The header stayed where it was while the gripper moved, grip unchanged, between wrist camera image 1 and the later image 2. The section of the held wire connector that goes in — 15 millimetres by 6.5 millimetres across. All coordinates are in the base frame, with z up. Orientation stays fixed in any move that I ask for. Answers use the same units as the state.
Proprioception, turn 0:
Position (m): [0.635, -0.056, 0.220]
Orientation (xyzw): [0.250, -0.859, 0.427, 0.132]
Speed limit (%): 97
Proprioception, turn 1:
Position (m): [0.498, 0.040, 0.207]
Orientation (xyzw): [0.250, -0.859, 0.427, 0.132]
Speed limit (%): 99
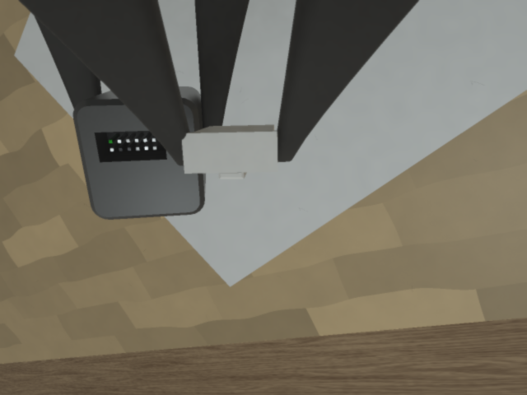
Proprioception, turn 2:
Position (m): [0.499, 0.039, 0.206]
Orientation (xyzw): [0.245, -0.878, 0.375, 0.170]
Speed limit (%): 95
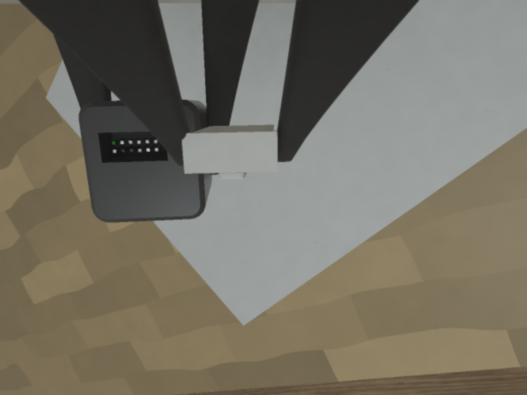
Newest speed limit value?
95%
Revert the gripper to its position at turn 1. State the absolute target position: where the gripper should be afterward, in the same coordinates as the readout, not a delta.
[0.498, 0.040, 0.207]
